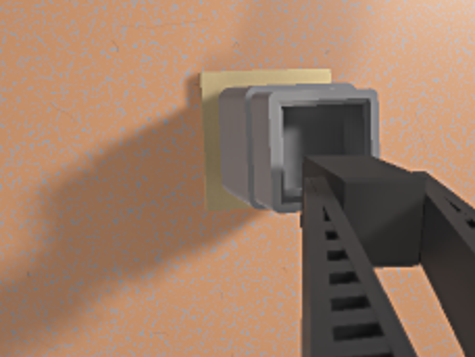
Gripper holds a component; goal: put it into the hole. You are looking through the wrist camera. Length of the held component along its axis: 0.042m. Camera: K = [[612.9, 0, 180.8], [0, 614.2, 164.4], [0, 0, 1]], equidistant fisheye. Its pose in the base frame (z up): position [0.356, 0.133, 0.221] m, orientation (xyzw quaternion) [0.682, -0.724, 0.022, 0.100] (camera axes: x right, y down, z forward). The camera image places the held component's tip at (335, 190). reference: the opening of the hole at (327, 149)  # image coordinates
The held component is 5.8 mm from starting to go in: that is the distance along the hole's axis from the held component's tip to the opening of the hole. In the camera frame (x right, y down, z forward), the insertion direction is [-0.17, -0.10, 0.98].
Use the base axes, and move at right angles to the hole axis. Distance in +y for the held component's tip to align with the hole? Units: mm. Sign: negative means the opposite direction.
-0.2
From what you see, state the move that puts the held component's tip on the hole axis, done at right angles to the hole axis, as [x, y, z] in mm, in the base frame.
[11.1, -0.2, 0.0]
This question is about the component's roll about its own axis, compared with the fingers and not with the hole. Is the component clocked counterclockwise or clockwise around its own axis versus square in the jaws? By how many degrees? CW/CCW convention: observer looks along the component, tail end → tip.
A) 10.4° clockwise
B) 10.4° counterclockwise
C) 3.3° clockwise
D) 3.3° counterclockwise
C
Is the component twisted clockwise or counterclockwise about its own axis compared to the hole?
clockwise
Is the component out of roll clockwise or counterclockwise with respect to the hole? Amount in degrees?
3.3° clockwise
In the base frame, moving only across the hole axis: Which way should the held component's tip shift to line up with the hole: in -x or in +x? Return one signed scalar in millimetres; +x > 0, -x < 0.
11.1
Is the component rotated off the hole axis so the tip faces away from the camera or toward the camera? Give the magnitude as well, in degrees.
8.9° away
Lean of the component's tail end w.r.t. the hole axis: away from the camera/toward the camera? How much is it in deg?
8.9° toward
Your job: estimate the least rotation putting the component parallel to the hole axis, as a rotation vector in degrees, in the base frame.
[10, 1, 0]
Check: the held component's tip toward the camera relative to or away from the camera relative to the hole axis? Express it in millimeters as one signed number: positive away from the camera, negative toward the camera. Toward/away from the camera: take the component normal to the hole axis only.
3.3
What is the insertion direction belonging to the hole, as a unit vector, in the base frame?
[0.00, 0.00, -1.00]
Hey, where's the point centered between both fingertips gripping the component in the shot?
(364, 202)
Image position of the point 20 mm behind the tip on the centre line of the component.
(355, 204)
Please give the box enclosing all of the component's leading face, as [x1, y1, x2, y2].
[302, 157, 368, 222]
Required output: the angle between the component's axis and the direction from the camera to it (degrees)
17.9
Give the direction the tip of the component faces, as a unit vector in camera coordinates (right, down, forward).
[-0.01, -0.14, 0.99]
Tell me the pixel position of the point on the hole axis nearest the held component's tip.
(335, 151)
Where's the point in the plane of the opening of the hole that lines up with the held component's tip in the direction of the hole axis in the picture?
(327, 187)
